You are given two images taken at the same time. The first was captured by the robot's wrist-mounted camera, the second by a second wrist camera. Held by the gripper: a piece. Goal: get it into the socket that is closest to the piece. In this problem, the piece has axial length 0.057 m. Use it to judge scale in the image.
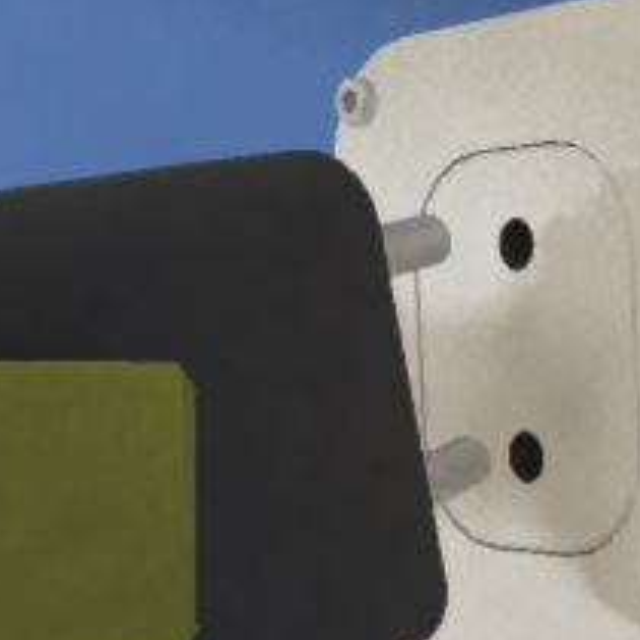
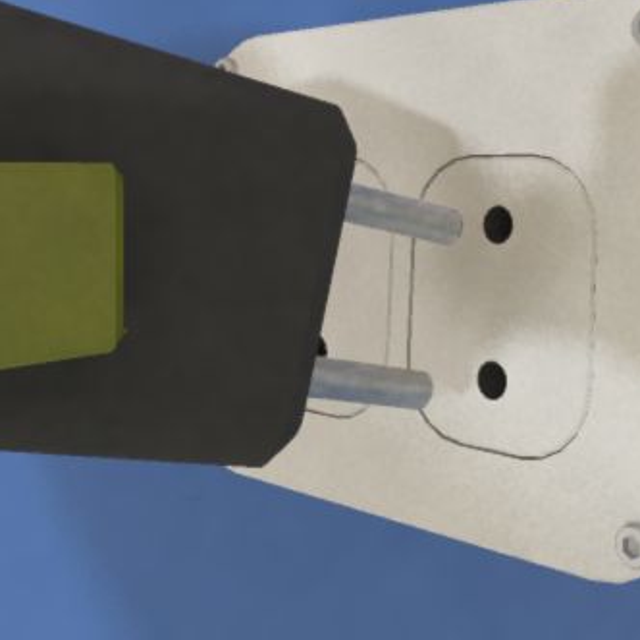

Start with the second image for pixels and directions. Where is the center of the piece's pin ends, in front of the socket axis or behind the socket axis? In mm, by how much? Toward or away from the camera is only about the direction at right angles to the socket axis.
1.2 mm behind

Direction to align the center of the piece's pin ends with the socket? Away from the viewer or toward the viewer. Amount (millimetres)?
1.2 mm toward

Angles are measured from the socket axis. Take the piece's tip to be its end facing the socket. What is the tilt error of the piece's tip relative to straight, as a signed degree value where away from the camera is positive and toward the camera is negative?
-15.8°

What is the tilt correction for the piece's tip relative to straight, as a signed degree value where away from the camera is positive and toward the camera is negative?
+15.8°

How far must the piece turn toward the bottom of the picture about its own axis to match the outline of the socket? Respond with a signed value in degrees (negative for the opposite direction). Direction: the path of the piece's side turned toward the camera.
0.0

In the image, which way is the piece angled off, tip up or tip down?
Tip down

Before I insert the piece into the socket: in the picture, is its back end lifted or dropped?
Lifted

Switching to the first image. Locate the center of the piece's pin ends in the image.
(452, 350)

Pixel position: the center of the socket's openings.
(521, 351)

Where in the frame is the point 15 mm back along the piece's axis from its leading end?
(341, 393)

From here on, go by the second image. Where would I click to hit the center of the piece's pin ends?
(440, 308)

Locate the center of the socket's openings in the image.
(494, 302)

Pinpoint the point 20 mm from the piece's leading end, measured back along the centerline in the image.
(278, 278)

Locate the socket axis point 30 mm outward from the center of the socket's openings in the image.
(300, 316)

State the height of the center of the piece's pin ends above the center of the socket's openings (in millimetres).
8.6

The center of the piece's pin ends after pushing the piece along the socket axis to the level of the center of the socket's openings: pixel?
(487, 305)

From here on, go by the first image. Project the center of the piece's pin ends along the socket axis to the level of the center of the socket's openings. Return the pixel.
(529, 346)

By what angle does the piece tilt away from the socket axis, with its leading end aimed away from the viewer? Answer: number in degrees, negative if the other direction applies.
17.0
